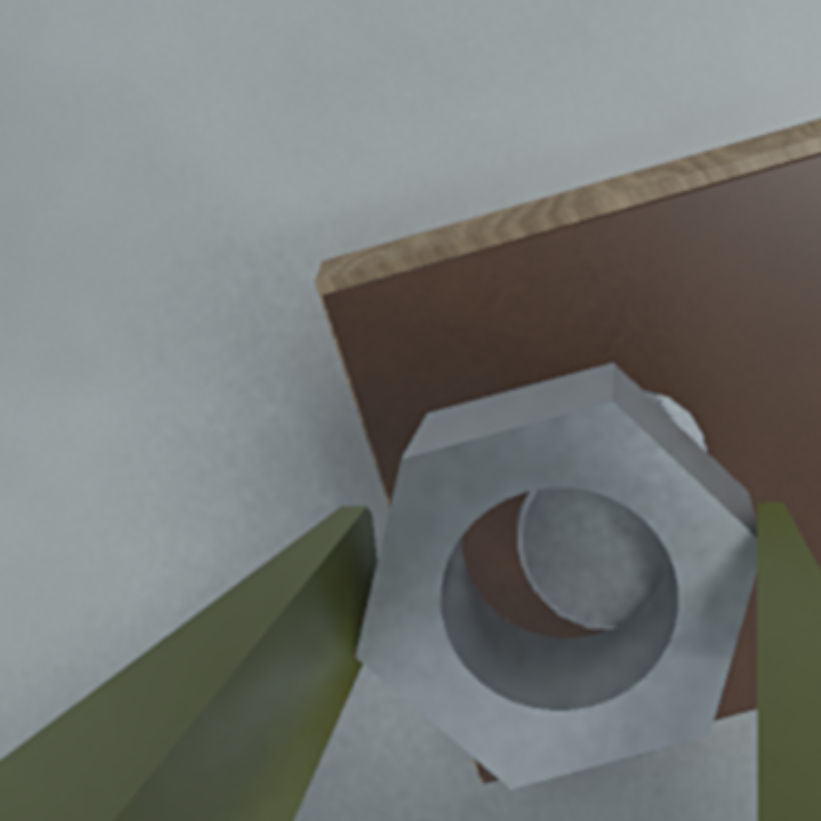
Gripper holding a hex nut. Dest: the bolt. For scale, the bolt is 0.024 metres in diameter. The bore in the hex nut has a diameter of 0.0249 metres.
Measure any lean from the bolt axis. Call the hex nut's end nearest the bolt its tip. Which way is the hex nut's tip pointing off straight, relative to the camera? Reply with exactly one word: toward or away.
toward

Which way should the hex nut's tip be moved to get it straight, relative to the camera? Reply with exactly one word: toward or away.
away

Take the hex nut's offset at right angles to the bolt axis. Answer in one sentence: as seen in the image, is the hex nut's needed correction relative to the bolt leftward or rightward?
Its needed correction is rightward.

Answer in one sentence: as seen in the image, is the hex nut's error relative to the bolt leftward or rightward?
Its error is leftward.

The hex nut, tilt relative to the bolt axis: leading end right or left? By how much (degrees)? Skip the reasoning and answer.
left, 4.5 degrees

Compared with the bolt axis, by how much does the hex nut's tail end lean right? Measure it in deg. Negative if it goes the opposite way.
4.5
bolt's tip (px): [611, 540]
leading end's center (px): [567, 540]
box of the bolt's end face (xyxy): [522, 454, 699, 625]
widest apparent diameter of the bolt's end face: 178 px
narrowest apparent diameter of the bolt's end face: 171 px
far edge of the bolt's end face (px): [584, 621]
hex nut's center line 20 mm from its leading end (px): [560, 599]
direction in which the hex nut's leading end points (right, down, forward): [-0.08, -0.23, 0.97]
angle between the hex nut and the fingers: 8.3 degrees
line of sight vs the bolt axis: 15.2 degrees
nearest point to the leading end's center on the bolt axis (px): [608, 550]
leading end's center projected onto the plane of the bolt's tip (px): [571, 530]
